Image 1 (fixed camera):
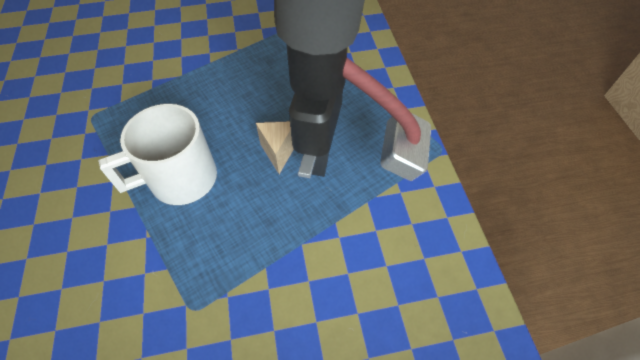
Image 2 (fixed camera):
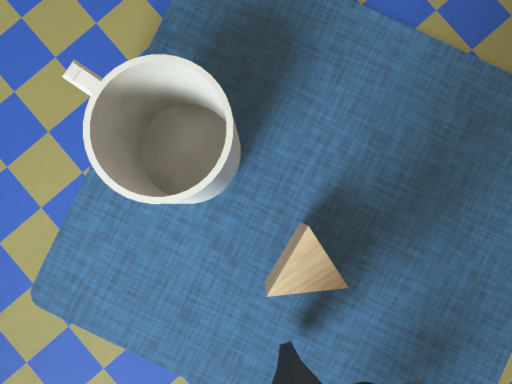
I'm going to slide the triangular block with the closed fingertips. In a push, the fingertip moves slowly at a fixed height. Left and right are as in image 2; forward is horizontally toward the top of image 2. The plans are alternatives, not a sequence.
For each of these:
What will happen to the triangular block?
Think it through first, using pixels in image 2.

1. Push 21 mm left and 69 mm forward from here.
Center of mass: (303, 264)
Path: (288, 352) to (257, 252)
Looking along the push, its line passes 28 mm left of the center of mass.
Pushing on the left turns it clockwise.
Answer: It slides, and turns clockwise by about 50° (seen from above).

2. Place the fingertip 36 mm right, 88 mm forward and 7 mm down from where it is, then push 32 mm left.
Center of mass: (303, 264)
Path: (336, 224) to (292, 224)
Looking along the push, its line passes 27 mm right of the center of mass.
Pushing on the right turns it counterclockwise.
Answer: It slides, and turns counterclockwise by about 35° (seen from above).

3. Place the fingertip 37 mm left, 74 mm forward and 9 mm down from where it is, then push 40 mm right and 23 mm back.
Center of mass: (303, 264)
Path: (236, 244) to (291, 275)
Looking along the push, its line passes 13 mm right of the center of mass.
Pushing on the right turns it counterclockwise.
Answer: It slides, and turns counterclockwise by about 45° (seen from above).

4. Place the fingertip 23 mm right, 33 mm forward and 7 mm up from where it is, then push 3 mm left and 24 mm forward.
Center of mass: (303, 264)
Path: (323, 307) to (319, 271)
Looking along the push, its line passes 10 mm right of the center of mass.
Pushing on the right turns it counterclockwise.
Answer: It slides, and turns counterclockwise by about 25° (seen from above).

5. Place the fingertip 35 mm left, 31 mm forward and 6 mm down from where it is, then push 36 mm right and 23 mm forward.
Center of mass: (303, 264)
Path: (238, 304) to (289, 271)
Looking along the push, its line passes 2 mm right of the center of mass.
That leaves almost no lever to turn it.
Answer: It slides along with almost no turn.
